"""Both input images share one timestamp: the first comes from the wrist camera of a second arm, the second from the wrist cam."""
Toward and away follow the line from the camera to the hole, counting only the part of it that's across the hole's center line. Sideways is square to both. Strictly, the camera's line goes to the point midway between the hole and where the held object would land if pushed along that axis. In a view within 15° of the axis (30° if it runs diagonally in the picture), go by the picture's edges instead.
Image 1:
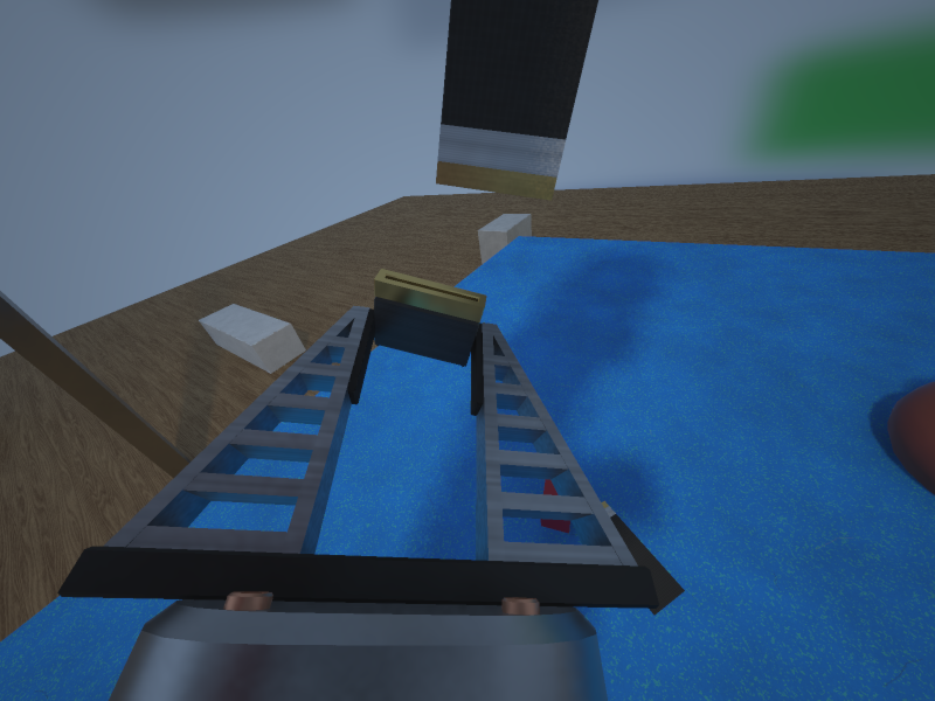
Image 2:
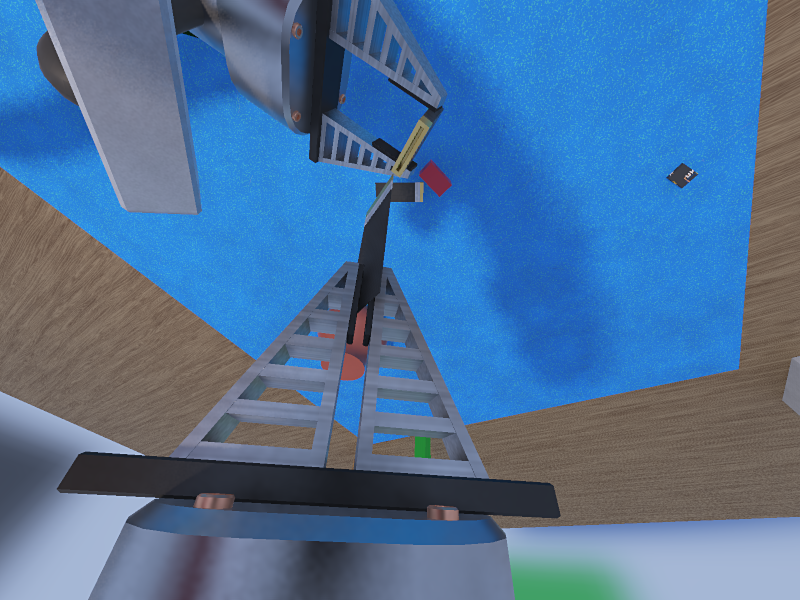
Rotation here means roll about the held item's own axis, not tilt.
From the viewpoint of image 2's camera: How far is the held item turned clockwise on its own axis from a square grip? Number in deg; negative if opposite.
22

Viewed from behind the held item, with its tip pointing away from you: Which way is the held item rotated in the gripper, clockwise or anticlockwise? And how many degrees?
22 degrees clockwise

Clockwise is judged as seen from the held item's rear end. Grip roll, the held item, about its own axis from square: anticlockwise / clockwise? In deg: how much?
22 degrees clockwise
